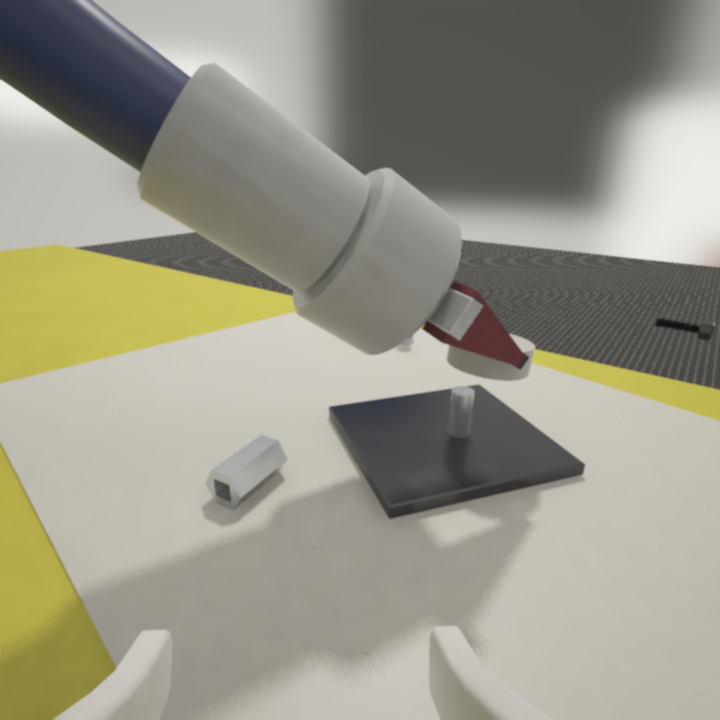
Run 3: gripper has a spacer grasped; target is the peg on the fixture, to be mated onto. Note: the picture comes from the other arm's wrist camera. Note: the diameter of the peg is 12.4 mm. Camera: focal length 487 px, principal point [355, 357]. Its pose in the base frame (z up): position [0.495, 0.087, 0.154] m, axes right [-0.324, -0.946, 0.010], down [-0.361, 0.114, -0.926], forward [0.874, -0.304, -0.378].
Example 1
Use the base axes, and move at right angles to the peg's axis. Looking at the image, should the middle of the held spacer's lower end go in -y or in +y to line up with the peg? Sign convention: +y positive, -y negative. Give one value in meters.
0.0070

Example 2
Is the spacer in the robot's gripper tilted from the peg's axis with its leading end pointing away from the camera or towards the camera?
Towards

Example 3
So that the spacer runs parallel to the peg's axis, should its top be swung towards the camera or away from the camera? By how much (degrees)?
Towards, 6 deg

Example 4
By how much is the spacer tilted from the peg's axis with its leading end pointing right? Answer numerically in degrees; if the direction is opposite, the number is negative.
-4

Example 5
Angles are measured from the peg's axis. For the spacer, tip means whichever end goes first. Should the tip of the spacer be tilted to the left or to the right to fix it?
The tip should be tilted to the right.

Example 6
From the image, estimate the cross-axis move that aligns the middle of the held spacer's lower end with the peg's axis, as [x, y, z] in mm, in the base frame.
[9.2, 7.0, 0.0]

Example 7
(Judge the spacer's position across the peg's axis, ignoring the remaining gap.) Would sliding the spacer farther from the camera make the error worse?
No

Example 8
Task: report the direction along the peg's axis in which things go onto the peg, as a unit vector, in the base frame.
[0.00, 0.00, -1.00]
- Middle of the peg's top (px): [463, 390]
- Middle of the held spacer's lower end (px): [486, 366]
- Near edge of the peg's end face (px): [462, 395]
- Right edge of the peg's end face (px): [474, 392]
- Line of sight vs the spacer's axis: 73 deg
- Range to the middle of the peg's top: 27.8 cm
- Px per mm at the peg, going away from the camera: 0.8
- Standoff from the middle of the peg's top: 0.0177 m
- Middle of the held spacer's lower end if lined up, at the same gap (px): [466, 361]
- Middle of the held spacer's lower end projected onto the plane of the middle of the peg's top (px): [483, 396]
